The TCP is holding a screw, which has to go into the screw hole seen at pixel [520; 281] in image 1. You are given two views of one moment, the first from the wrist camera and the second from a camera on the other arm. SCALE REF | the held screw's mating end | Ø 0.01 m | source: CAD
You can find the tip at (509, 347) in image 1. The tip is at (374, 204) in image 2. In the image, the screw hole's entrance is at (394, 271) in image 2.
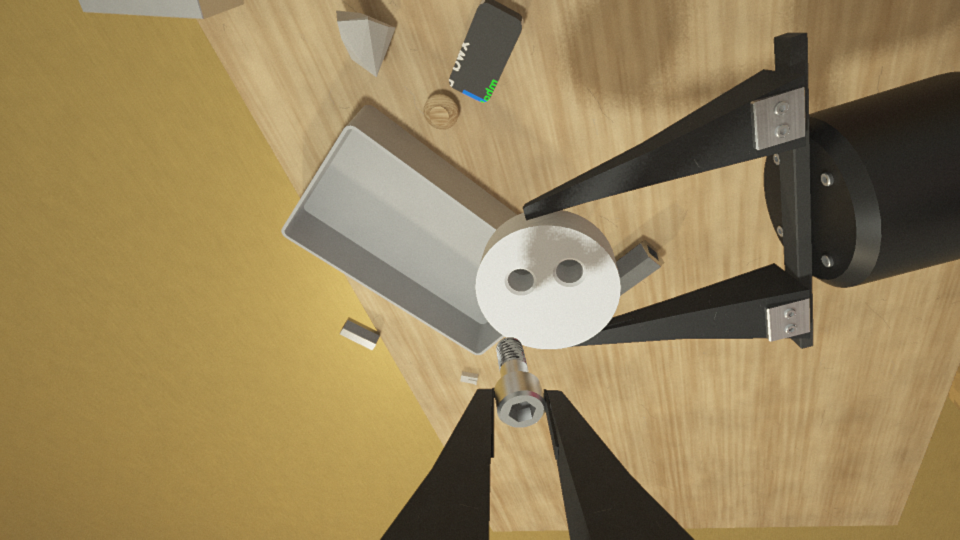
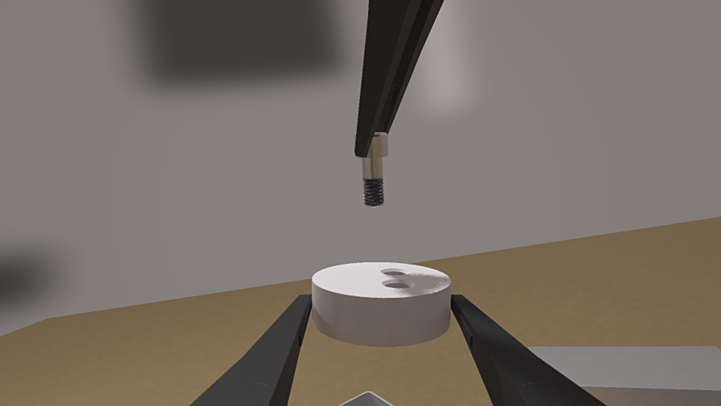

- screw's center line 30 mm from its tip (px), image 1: (520, 405)
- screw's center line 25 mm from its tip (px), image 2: (371, 150)
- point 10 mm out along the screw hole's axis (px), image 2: (395, 250)
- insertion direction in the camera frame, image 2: [0.00, 1.00, 0.05]
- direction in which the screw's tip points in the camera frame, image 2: [0.06, 0.97, 0.25]
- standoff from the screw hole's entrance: 30 mm
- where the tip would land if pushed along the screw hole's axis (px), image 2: (373, 269)
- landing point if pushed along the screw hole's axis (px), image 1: (515, 303)

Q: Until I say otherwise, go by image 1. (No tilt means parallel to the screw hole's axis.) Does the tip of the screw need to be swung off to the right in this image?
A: Yes.

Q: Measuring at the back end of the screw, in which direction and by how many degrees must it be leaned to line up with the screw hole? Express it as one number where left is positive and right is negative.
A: +12°

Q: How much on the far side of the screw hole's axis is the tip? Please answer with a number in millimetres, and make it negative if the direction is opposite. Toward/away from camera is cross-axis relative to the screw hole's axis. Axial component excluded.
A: 11

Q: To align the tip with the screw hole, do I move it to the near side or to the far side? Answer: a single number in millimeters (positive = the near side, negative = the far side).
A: 11
